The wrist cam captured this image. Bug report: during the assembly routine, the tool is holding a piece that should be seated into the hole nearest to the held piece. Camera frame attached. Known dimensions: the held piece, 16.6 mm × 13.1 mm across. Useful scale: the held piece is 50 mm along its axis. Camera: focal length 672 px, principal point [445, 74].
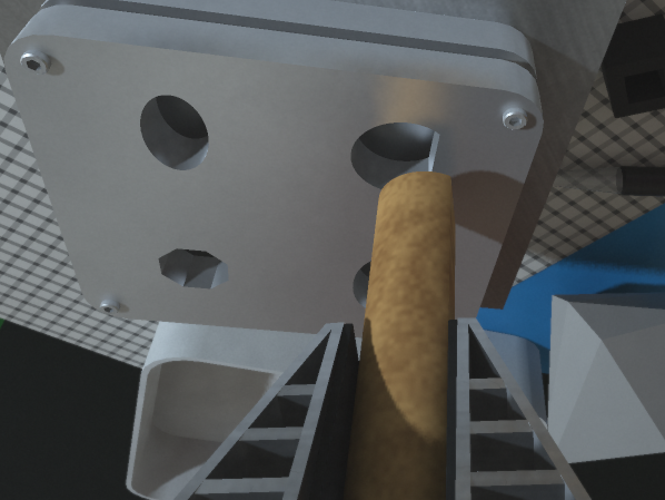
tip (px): [426, 203]
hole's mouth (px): [402, 159]
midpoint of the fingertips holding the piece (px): [405, 359]
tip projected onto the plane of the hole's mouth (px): [426, 176]
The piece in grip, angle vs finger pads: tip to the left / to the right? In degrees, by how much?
right, 1.2°
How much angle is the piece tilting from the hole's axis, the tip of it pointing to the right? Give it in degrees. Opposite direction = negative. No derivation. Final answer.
0.9
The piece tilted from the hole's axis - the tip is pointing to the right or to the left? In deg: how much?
right, 0.9°
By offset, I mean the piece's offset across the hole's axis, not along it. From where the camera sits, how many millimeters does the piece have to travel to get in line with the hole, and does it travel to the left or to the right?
5 mm, to the left
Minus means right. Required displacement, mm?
5 mm
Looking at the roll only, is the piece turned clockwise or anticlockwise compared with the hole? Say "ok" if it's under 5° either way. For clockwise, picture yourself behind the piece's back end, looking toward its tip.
anticlockwise
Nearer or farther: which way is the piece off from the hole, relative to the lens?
Farther
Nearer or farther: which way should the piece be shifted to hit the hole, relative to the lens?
Nearer
